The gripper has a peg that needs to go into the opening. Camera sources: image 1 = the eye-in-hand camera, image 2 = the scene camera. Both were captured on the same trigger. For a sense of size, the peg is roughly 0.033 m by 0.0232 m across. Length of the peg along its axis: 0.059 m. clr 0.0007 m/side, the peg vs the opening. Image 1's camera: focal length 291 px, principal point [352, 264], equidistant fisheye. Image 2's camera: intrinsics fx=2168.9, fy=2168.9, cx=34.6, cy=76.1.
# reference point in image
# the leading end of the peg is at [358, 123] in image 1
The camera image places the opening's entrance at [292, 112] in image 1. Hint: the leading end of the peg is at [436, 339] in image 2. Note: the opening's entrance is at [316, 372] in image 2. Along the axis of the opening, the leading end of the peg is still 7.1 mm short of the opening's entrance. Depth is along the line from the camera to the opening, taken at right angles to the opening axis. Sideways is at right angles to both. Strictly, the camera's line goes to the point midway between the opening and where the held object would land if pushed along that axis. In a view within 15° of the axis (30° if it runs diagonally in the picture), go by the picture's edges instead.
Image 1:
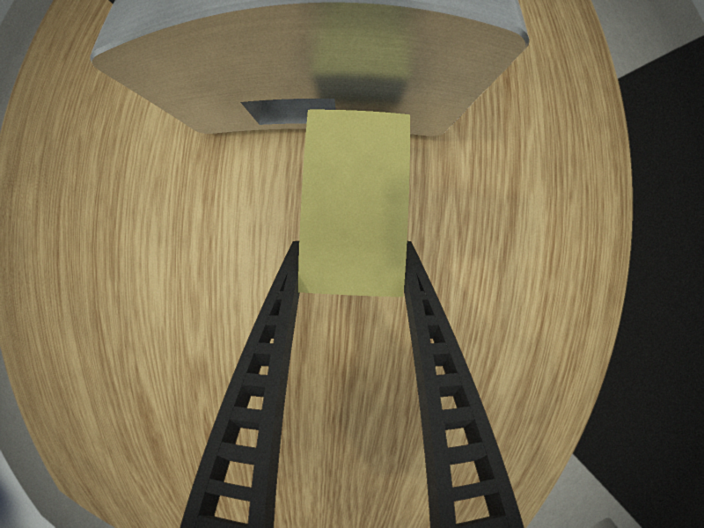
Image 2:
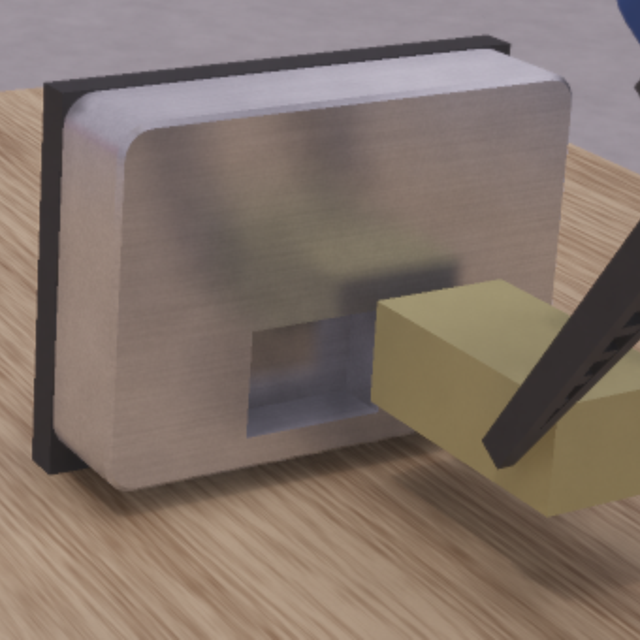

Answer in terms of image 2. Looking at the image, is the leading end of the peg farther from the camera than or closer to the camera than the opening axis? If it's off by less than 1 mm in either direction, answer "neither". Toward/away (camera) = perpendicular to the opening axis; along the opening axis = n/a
farther
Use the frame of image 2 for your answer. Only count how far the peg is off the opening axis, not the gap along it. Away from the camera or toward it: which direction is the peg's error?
Away from the camera.
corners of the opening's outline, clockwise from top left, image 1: [240, 102], [334, 98], [337, 123], [259, 124]
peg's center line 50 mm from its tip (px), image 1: [352, 262]
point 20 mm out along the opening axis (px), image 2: [370, 408]
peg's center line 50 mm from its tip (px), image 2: [588, 429]
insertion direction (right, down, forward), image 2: [-0.45, -0.25, 0.86]
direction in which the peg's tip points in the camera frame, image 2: [-0.45, -0.25, 0.86]
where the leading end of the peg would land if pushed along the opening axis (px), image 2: [416, 328]
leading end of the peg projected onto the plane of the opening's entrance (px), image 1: [359, 106]
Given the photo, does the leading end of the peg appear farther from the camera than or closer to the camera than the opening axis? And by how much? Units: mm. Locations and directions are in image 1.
closer, 9.3 mm
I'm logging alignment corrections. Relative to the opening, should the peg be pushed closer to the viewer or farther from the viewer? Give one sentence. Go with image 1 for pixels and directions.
It should be pushed farther from the viewer.
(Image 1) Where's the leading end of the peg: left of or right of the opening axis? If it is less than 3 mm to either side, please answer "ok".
right
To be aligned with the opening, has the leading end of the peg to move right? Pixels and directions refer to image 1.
no
